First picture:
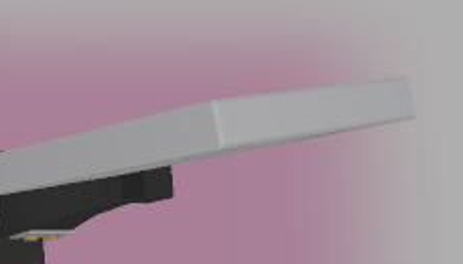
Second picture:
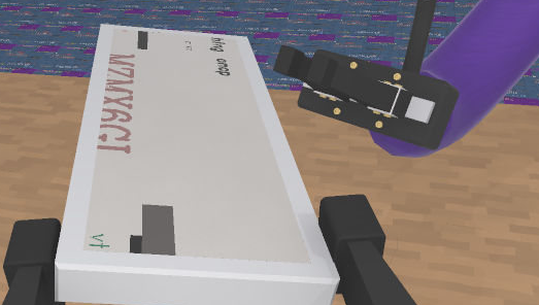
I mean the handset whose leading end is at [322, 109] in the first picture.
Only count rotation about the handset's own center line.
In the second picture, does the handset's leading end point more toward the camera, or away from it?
away
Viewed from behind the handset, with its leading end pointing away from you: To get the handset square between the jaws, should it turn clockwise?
no
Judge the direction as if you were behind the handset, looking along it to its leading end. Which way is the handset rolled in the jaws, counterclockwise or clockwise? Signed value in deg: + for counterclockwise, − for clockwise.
-10
